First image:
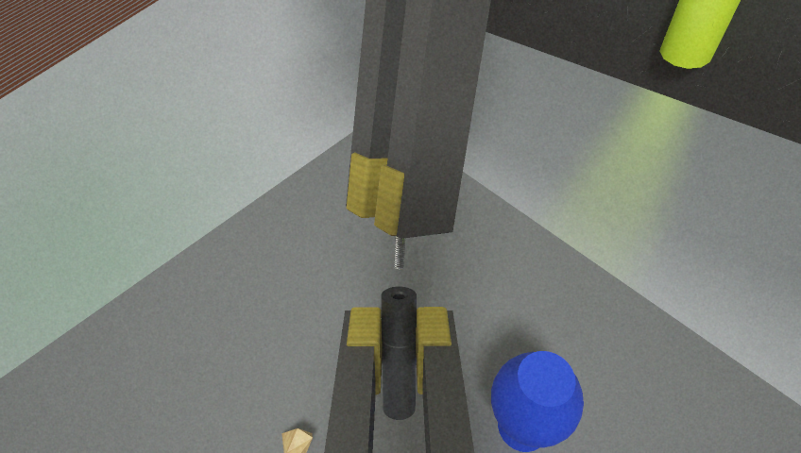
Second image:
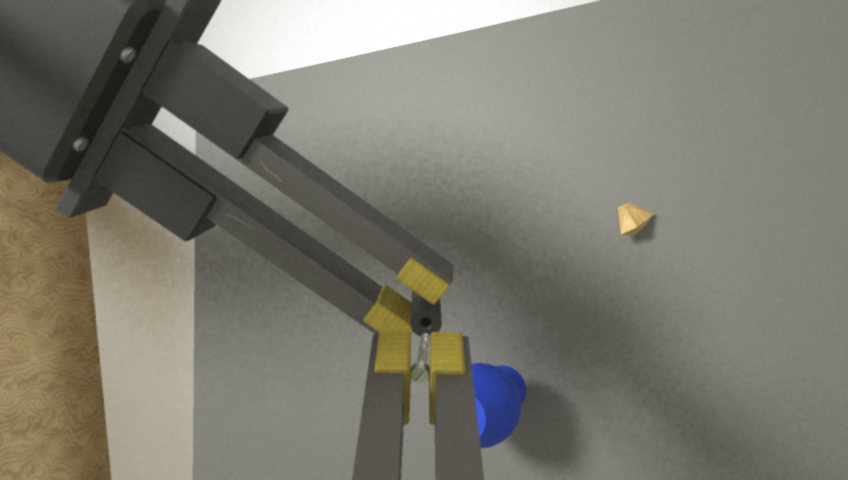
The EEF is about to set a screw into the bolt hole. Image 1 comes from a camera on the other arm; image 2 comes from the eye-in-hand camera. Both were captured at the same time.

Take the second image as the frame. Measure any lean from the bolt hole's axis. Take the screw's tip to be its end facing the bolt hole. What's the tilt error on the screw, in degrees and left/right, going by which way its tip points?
4° right
